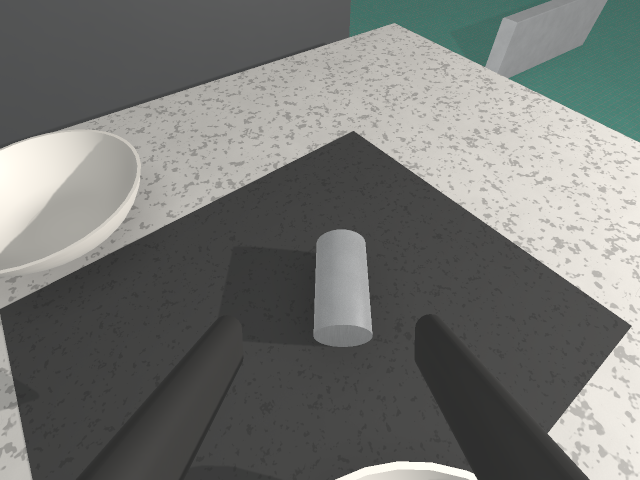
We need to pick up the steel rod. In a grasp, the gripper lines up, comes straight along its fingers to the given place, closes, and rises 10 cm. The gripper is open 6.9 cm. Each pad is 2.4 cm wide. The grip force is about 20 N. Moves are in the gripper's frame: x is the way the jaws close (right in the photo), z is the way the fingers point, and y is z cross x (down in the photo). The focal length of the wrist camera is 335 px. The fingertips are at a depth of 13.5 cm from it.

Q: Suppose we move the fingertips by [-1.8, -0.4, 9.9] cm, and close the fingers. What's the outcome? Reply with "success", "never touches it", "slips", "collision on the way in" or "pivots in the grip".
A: collision on the way in

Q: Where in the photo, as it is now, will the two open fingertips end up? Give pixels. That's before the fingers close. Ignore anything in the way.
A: [251, 274] and [350, 273]

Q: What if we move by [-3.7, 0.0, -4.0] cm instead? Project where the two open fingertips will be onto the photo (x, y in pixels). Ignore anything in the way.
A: [80, 401] and [318, 401]

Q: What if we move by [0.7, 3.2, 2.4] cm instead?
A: [271, 382] and [413, 382]

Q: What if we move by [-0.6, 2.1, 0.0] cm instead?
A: [230, 390] and [398, 390]

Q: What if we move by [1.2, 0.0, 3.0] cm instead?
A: [282, 315] and [422, 314]
